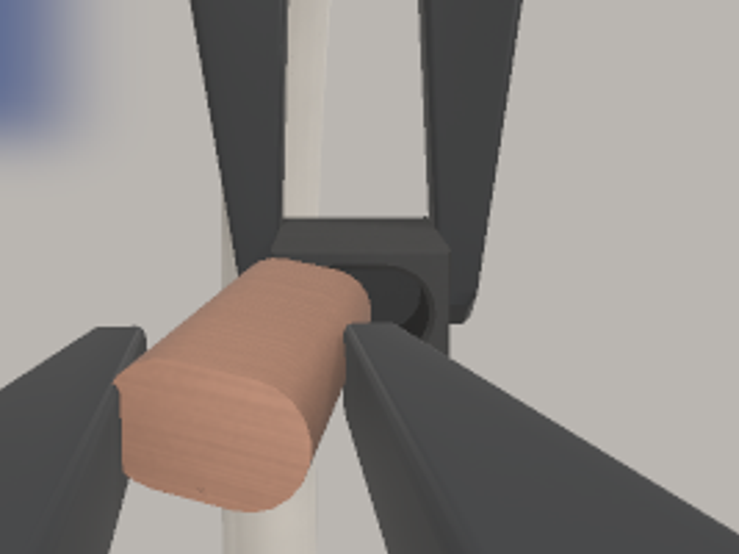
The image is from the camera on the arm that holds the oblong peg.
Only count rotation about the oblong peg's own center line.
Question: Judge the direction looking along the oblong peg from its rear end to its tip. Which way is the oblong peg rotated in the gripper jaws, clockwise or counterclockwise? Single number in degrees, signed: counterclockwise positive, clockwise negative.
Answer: -11

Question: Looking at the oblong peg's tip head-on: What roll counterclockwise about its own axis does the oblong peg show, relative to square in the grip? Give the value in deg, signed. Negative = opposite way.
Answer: 11
